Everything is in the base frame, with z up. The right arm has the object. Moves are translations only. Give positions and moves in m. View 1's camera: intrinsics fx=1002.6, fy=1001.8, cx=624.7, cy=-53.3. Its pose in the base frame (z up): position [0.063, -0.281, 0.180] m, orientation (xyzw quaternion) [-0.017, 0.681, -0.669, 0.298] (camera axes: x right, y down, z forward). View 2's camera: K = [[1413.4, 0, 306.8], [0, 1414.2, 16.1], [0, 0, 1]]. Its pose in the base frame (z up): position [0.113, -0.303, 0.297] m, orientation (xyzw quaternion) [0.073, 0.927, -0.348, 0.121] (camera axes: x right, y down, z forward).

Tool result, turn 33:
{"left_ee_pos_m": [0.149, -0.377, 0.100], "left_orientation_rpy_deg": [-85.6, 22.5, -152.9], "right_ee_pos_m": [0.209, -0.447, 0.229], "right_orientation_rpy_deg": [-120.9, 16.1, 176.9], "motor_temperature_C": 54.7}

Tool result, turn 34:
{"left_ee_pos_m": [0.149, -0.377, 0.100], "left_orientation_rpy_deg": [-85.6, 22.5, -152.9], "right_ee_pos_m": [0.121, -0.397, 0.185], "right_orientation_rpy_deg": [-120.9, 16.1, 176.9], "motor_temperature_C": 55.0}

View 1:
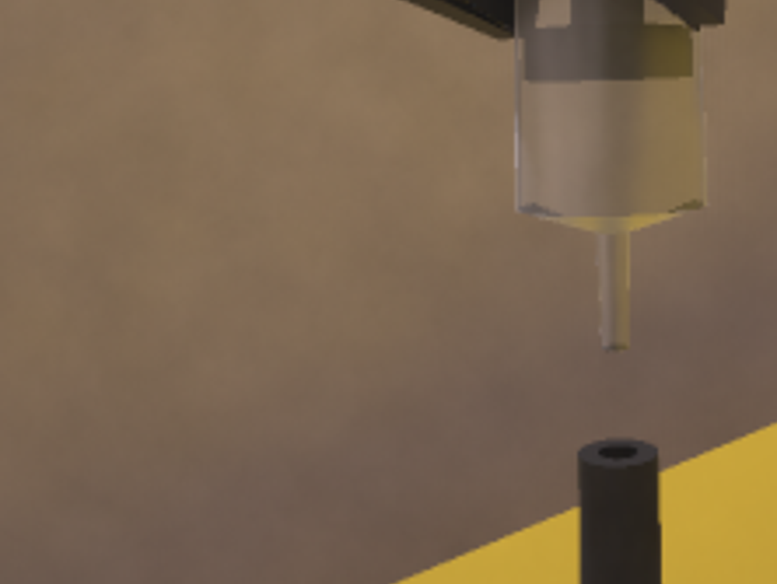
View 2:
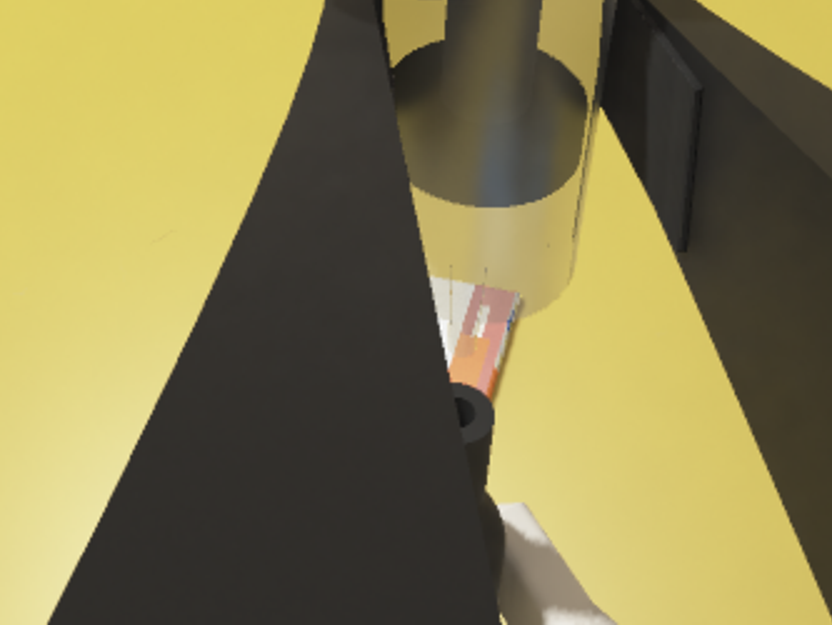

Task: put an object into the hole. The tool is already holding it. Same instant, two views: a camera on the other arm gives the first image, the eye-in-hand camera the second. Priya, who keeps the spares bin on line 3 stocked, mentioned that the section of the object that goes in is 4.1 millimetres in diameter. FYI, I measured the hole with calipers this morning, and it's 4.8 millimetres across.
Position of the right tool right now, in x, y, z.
[0.121, -0.397, 0.185]

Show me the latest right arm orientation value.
[-120.9, 16.1, 176.9]
